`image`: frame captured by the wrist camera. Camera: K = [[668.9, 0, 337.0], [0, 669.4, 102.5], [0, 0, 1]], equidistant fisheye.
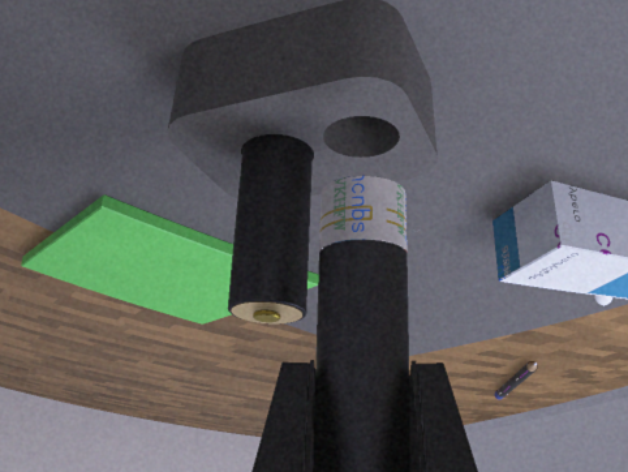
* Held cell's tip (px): [363, 192]
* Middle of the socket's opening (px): [361, 137]
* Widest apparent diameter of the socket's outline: 77 px
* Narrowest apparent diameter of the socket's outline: 41 px
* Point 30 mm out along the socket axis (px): [361, 248]
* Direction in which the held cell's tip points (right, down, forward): [0.02, -0.85, 0.53]
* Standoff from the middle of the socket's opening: 22.1 mm
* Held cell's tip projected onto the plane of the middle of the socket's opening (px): [362, 109]
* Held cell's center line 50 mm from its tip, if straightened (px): [363, 425]
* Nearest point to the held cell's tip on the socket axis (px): [361, 217]
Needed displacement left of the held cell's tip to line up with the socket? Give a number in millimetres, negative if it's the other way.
0.4
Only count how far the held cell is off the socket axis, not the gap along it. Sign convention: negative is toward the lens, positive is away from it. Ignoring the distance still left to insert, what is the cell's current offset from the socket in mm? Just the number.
-12.3
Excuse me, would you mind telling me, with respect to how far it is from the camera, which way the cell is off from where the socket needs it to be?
Too near the camera
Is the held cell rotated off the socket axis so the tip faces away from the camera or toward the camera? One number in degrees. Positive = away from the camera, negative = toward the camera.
-4
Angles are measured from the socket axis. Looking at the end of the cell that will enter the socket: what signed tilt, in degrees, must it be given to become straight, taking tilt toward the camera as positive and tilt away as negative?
-4°
